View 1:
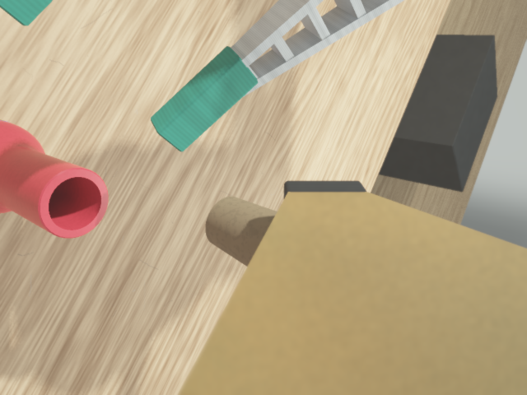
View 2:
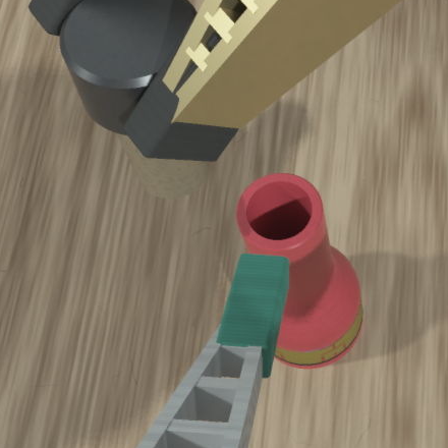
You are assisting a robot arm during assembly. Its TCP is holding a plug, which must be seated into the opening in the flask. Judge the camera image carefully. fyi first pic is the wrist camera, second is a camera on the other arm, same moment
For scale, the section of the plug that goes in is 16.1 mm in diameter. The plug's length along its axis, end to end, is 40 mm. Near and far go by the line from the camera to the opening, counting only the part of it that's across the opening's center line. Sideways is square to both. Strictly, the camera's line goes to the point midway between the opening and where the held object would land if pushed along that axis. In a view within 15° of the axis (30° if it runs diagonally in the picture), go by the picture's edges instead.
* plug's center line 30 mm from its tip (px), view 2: (142,68)
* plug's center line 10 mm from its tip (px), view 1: (251,233)
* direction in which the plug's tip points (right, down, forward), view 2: [-0.03, 0.48, 0.88]
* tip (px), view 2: (173,168)
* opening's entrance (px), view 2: (279,210)
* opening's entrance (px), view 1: (76,203)
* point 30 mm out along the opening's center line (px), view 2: (261,148)
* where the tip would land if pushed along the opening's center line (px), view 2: (214,255)

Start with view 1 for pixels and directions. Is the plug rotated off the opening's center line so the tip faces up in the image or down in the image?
up

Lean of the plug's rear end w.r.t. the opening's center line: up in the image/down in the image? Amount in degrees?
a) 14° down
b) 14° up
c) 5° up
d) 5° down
d

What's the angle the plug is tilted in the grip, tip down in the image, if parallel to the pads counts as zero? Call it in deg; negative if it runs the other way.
-3

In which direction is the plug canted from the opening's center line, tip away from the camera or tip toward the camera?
away

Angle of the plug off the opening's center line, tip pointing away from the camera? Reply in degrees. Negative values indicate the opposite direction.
3
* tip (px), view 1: (225,221)
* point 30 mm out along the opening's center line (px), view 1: (137,231)
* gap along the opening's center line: 43 mm
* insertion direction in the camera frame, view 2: [0.02, 0.40, 0.92]

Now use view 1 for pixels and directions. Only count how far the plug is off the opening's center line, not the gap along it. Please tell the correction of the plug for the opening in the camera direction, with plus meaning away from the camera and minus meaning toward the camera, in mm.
-16 mm

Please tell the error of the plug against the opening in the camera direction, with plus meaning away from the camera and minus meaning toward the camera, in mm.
+16 mm
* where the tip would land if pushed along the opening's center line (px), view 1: (131,187)

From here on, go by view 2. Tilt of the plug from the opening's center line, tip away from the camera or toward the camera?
toward
